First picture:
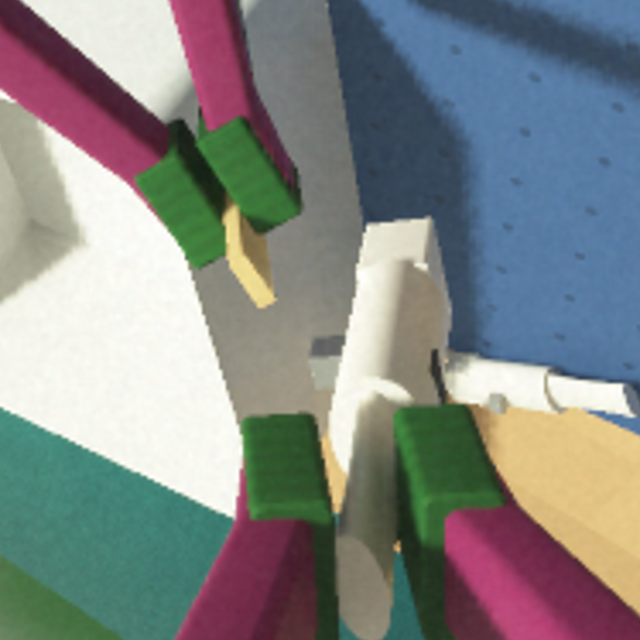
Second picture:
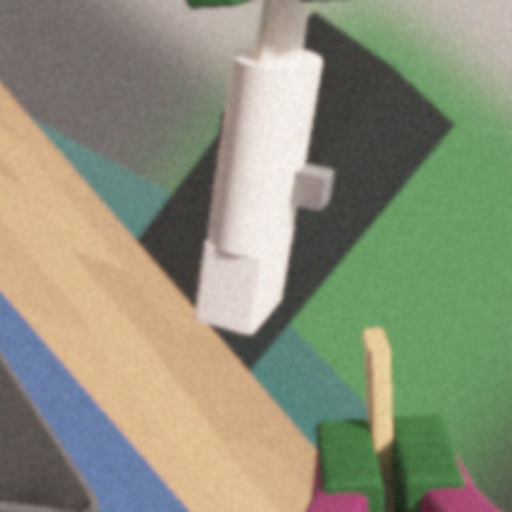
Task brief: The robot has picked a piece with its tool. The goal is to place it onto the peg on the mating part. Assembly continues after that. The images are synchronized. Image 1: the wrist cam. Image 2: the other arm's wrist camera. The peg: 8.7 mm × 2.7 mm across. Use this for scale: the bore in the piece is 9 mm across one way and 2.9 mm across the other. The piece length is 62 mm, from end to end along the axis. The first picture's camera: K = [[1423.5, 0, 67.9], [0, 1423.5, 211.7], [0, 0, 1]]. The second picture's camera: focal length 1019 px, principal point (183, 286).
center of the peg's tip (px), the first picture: (252, 281)
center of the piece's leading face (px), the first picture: (409, 268)
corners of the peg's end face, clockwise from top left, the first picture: (227, 263), (244, 254), (276, 300), (259, 309)
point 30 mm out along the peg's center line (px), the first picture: (267, 406)
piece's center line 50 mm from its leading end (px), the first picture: (371, 509)
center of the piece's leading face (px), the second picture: (238, 309)
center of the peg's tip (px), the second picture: (376, 339)
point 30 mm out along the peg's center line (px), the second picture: (368, 130)
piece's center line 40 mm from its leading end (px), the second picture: (279, 43)
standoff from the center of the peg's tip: 3.1 mm
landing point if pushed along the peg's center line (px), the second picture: (239, 328)
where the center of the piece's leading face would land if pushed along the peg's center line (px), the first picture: (405, 257)
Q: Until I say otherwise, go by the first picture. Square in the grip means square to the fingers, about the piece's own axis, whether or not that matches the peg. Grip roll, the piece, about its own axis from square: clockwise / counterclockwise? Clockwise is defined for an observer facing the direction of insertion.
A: counterclockwise
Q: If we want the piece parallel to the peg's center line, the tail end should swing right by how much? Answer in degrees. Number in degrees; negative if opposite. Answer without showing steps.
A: 13
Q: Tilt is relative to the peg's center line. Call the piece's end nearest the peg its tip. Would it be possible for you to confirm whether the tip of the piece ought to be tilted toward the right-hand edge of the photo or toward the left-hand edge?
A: It ought to be tilted toward the left-hand edge.
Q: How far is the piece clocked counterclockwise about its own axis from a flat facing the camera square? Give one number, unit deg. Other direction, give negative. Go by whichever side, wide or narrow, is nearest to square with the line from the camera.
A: 17
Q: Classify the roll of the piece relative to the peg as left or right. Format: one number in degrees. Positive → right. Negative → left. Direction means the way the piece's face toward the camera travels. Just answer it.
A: 18
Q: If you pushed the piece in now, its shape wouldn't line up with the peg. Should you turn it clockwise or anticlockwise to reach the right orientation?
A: Turn it anticlockwise.
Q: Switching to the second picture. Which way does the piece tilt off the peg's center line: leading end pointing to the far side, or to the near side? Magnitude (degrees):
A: far side, 5°
